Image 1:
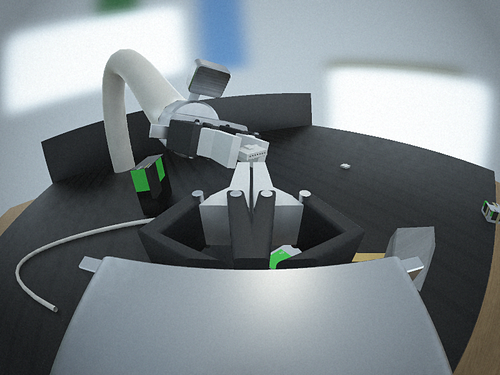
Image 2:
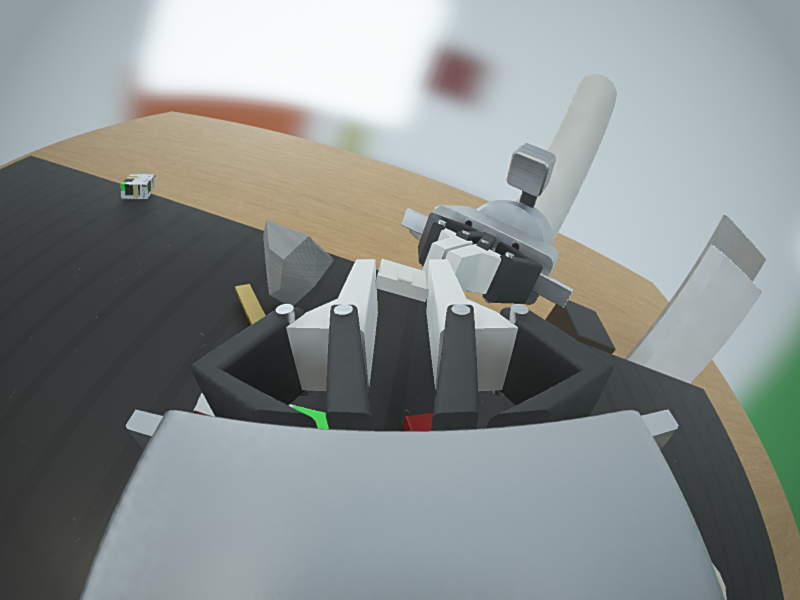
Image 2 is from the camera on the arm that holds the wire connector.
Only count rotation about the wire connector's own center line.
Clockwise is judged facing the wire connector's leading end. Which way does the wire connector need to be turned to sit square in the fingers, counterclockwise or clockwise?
Clockwise

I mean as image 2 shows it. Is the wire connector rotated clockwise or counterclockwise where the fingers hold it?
Clockwise

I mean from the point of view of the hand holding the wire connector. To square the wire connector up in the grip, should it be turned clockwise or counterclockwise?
Counterclockwise
